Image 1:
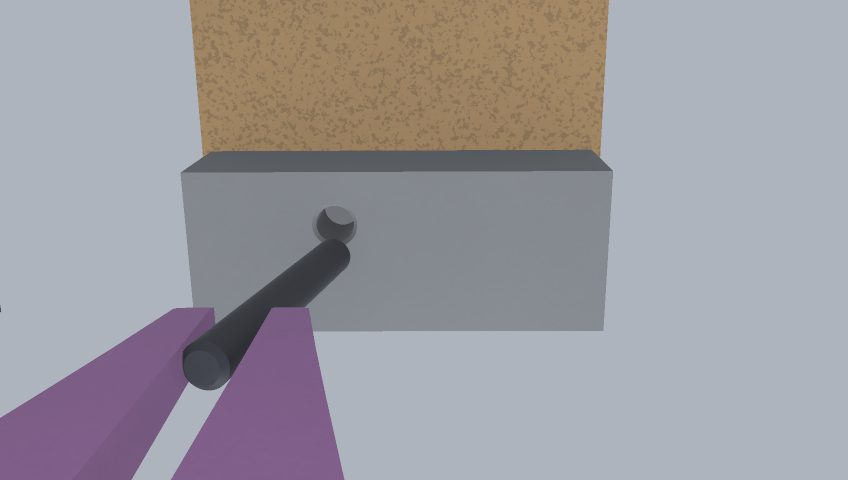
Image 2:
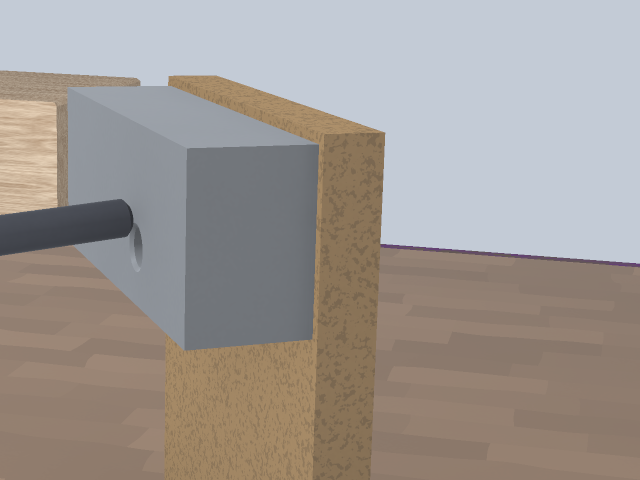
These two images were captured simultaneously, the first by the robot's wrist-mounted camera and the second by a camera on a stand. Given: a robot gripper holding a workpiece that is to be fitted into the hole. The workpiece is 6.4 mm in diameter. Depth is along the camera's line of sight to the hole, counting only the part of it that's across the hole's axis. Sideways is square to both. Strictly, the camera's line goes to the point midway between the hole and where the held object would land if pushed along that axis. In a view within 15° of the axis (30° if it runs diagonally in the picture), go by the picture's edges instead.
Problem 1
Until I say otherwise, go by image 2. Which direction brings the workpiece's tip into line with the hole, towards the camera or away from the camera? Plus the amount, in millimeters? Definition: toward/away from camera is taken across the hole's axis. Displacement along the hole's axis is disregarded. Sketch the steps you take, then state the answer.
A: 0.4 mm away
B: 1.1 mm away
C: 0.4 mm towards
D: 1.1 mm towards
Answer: Image 2: leading end at (127, 217), hole at (135, 247)
Image 1: leading end at (334, 254), hole at (334, 225)
Let g be the gap along the axis, d the offset away from image 2's camera, and s the offset downward in image 2
s ≈ -5.0 mm
In image 2 it looks 1.1 mm out along the axis: 0.97 g + 0.26 d = 1.1
In image 1 it looks 2.2 mm across the axis (right is positive): 0.79 d - 0.61 s = 2.2
Solving: g = 1.4 mm, d = -1.1 mm
So: B
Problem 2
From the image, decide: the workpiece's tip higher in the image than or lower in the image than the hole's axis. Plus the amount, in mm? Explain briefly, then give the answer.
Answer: Leading end at (127, 217), hole at (135, 247)
Gap along the axis ≈ 1.5 mm
Pushed straight in, it lands at (136, 216)
Its miss has a component of 30.3 px up in the image
Scale that way ≈ 6.07 px/mm
Offset = 30.3 / 6.07 = 5.0 mm
So: higher, 5.0 mm
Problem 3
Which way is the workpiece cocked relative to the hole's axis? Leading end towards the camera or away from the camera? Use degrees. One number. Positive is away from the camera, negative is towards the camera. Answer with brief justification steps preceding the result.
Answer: If it were straight, the workpiece would be seen about 75° from end-on
It's seen about 66° from end-on
Its back end leans 75 - 66 = 9° towards the camera, so its leading end points away from the camera
So: +9
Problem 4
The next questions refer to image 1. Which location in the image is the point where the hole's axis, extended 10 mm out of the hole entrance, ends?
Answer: (327, 241)
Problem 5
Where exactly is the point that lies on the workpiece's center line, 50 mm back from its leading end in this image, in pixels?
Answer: (213, 358)
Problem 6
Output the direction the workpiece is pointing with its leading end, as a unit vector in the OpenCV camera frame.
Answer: [0.19, -0.24, 0.95]
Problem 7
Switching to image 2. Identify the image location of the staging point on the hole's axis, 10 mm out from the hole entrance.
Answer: (76, 250)
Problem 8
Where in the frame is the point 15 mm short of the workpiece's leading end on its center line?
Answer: (41, 229)
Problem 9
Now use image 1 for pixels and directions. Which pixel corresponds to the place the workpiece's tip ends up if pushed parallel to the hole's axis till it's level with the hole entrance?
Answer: (335, 252)
